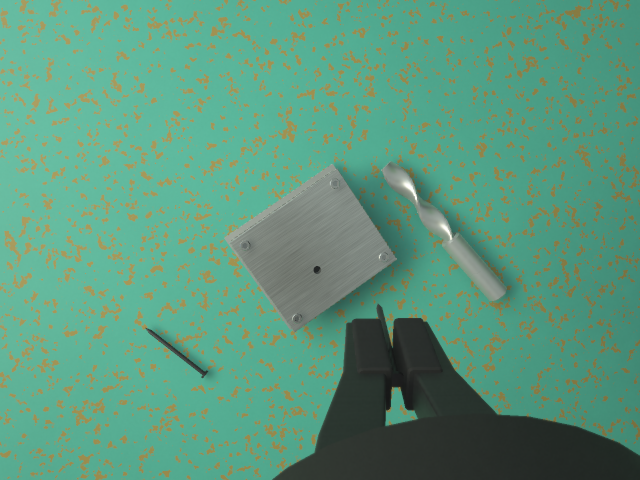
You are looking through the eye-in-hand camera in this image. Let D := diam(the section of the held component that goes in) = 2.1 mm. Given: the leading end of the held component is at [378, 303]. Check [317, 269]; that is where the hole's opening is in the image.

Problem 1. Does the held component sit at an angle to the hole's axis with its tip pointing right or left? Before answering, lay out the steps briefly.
Tip at [378, 303]
30 mm back along its center line: [390, 356]
If it were straight, that would be at [406, 327]
The difference has a component of 13.6 px left
At about 3.4 px/mm, that's 13.6 / 3.4 = 4.0 mm
Its rear end leans asin(4.0 / 30) = 8° that way, so its tip points right
Final answer: right

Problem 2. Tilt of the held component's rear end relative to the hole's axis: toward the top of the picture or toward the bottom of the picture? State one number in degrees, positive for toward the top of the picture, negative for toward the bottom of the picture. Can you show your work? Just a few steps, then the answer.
Tip at [378, 303]
30 mm back along its center line: [390, 356]
If it were straight, that would be at [406, 327]
The difference has a component of 30.0 px toward the bottom of the picture
At about 3.44 px/mm, that's 30.0 / 3.44 = 8.7 mm
Its rear end leans asin(8.7 / 30) = 17° that way, so its tip points toward the top of the picture
Final answer: -17

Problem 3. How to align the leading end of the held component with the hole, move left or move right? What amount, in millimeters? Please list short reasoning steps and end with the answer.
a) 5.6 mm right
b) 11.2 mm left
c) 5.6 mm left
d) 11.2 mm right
Tip at [378, 303], hole at [317, 269]
Gap along the axis ≈ 75.4 mm
Pushed straight in, it lands at [339, 271]
Its miss has a component of 21.8 px right
Scale that way ≈ 1.94 px/mm
Offset = 21.8 / 1.94 = 11.2 mm
Final answer: b
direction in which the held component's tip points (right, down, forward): [0.00, -0.37, 0.93]
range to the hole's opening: 23.1 cm
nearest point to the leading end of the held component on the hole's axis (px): [346, 302]
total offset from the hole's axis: 11.3 mm
